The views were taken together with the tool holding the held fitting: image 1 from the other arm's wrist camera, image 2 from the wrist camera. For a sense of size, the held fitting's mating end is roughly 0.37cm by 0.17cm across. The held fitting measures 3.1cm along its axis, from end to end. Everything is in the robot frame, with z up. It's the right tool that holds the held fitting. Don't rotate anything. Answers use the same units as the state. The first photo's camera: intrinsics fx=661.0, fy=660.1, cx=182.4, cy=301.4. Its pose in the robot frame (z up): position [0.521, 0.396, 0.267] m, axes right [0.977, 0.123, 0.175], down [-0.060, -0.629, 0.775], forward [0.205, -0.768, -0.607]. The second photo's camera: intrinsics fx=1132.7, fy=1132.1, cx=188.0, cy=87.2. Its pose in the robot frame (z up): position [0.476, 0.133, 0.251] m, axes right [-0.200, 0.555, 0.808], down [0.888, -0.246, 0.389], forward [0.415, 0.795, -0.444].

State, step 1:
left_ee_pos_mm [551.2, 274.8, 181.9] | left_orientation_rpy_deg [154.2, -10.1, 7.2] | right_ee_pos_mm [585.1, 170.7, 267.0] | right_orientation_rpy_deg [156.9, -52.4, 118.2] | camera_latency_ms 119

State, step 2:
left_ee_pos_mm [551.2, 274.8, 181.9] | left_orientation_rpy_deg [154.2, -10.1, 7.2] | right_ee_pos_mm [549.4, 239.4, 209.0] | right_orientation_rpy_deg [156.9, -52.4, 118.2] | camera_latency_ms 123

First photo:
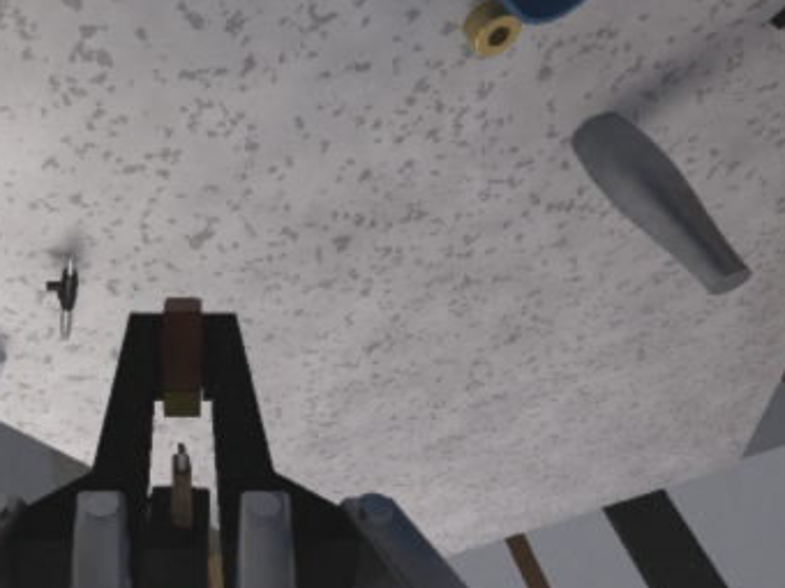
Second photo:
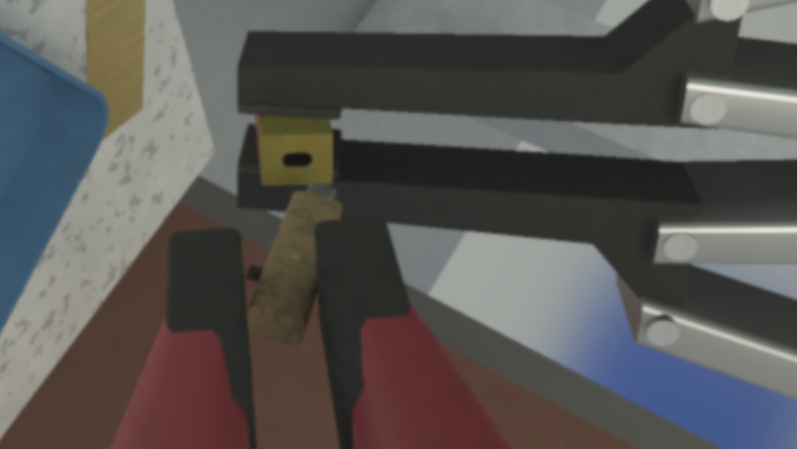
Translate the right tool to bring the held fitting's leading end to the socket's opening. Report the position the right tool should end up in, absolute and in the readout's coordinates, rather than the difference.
[550.2, 245.2, 201.9]
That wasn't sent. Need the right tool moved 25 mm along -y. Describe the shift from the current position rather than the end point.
[0.0, -25.0, 0.0]
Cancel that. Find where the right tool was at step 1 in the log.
[585.1, 170.7, 267.0]
